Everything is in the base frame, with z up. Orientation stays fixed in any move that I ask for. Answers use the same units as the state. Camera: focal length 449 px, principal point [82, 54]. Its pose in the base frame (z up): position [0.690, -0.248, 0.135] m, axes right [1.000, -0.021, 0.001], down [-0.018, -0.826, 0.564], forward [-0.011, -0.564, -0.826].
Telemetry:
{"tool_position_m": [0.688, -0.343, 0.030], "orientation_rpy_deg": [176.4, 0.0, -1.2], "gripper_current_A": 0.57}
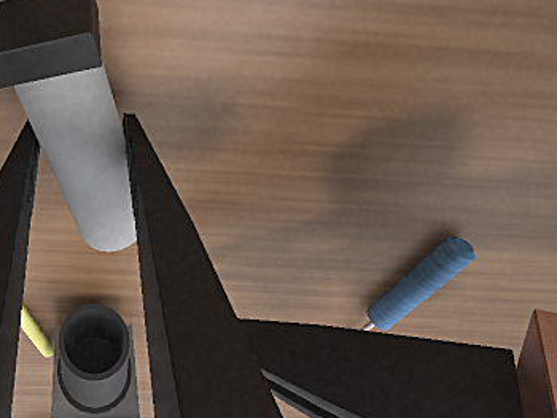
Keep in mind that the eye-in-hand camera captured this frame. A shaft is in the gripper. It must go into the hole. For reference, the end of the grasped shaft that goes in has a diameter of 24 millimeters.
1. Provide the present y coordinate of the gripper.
-0.343

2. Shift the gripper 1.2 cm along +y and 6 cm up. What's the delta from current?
[0.000, 0.012, 0.060]
